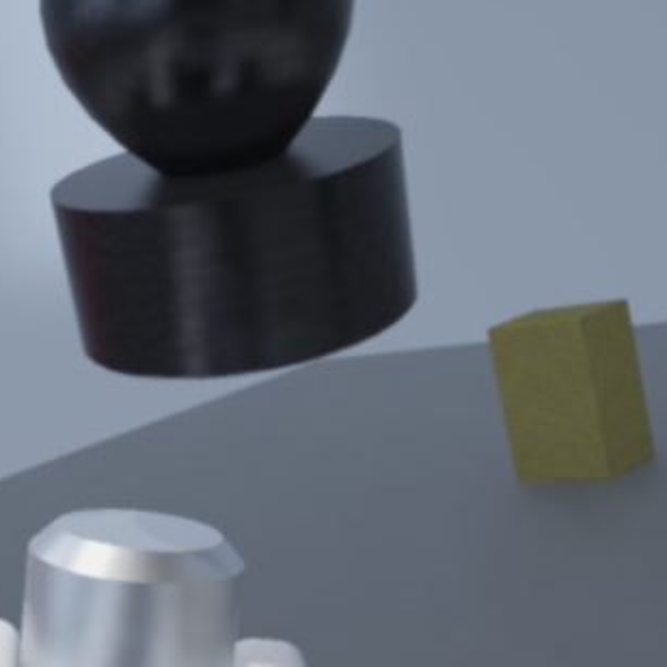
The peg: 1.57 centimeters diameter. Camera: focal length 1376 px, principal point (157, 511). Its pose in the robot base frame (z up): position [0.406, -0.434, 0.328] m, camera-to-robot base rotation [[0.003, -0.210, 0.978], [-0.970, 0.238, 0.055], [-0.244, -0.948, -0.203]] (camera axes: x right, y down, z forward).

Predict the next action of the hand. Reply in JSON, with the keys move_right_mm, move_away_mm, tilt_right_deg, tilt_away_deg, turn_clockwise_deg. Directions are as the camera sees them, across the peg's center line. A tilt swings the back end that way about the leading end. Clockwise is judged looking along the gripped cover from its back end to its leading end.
{"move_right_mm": -5.9, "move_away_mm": 7.4, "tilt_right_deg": 15, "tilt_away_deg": 14, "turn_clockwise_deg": 0}

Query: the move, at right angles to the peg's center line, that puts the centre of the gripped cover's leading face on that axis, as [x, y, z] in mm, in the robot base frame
[7.6, 5.3, 1.9]

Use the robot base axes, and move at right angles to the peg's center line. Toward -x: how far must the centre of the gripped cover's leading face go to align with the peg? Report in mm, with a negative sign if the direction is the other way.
-7.6

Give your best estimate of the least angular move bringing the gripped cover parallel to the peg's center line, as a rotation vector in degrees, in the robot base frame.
[16, 12, 4]

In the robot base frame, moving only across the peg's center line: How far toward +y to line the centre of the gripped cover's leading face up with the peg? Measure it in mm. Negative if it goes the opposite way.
5.3
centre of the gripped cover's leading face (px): (248, 318)
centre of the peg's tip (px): (139, 529)
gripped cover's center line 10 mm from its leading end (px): (223, 164)
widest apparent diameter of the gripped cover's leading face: 339 px
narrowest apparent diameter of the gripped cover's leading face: 103 px
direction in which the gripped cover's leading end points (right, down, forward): [0.18, 0.89, 0.42]
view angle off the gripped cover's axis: 72 deg
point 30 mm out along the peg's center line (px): (181, 100)
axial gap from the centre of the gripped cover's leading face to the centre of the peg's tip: 16.4 mm
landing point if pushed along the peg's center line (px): (220, 563)
